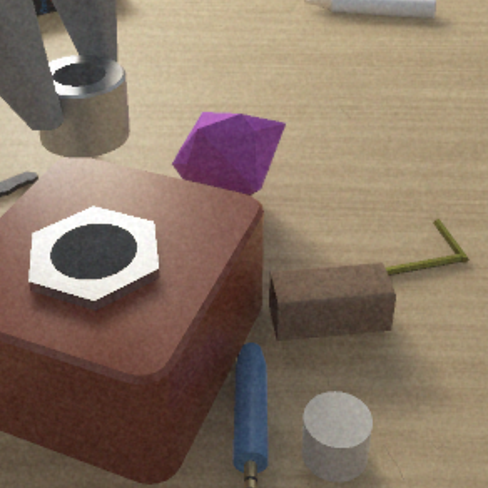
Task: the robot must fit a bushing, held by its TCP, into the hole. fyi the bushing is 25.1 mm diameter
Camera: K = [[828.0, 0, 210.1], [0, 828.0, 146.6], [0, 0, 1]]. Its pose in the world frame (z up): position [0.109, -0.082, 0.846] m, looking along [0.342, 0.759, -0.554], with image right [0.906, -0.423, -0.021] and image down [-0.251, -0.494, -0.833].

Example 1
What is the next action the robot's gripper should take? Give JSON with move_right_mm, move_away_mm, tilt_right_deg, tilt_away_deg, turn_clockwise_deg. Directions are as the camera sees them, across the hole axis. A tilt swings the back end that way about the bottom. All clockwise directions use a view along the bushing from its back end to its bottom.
{"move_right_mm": -1.7, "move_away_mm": -9.4, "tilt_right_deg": -1, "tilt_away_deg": -2, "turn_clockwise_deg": 0}
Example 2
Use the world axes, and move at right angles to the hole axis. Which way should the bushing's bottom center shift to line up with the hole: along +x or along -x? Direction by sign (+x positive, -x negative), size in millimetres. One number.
-3.9
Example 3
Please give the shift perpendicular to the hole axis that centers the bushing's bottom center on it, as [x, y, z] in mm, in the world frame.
[-3.9, -8.7, 0.0]
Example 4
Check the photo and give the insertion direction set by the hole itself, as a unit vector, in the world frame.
[0.00, 0.00, -1.00]
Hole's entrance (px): (94, 250)
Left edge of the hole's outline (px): (50, 256)
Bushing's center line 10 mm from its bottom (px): (82, 102)
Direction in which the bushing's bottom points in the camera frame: [0.01, 0.85, 0.53]
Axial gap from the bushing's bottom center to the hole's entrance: 34.6 mm
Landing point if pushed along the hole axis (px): (97, 229)
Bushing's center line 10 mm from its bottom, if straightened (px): (81, 103)
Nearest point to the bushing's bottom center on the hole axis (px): (81, 153)
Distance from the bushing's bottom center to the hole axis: 9.6 mm
